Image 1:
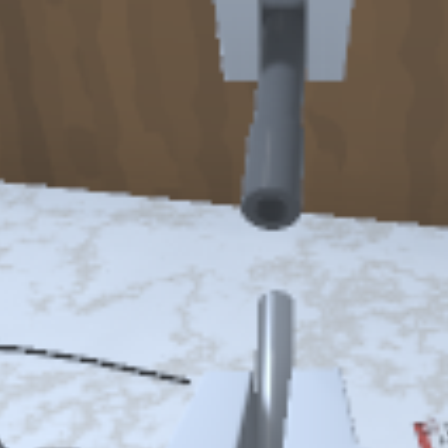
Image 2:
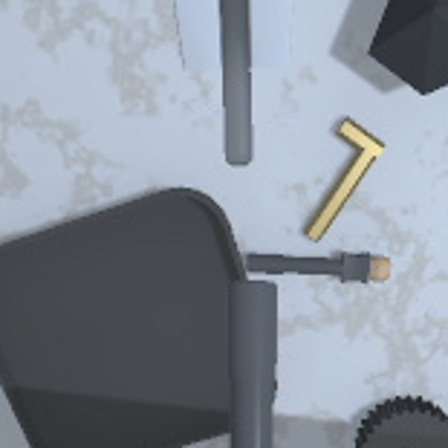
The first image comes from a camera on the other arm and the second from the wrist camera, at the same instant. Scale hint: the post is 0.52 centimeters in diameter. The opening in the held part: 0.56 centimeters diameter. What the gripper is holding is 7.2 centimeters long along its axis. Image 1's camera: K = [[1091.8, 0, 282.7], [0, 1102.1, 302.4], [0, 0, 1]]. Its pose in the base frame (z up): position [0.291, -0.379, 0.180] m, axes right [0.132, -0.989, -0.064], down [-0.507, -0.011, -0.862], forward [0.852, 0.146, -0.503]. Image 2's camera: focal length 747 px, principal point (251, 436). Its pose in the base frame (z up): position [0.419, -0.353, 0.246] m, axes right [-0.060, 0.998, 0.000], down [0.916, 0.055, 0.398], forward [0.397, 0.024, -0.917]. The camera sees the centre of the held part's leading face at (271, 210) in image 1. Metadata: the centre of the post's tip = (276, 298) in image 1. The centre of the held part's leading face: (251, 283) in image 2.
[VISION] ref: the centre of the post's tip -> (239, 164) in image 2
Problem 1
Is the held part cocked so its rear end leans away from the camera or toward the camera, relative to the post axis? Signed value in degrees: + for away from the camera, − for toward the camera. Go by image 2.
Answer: 0
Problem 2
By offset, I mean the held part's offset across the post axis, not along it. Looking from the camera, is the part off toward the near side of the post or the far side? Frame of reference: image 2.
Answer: Far side
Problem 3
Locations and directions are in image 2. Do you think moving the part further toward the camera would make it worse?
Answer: No
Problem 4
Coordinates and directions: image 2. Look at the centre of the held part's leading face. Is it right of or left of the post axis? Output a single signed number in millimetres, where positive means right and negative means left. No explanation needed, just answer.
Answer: +2
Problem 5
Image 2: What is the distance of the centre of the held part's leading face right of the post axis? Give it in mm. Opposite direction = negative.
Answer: +2
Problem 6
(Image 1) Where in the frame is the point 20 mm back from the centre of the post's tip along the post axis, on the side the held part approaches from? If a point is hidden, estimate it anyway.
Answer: (279, 201)
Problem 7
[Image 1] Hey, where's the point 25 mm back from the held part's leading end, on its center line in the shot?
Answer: (279, 109)
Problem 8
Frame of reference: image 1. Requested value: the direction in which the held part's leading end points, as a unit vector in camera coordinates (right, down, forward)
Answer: [-0.05, 0.76, -0.65]
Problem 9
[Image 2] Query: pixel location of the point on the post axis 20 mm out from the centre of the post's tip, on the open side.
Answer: (242, 273)
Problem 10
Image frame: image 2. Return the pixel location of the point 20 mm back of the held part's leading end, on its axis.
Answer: (251, 388)
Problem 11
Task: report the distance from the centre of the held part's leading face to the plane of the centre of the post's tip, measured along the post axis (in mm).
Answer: 21
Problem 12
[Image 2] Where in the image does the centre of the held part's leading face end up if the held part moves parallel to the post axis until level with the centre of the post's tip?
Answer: (248, 168)
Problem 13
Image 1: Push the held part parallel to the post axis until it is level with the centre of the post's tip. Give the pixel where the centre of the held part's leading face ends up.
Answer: (267, 312)
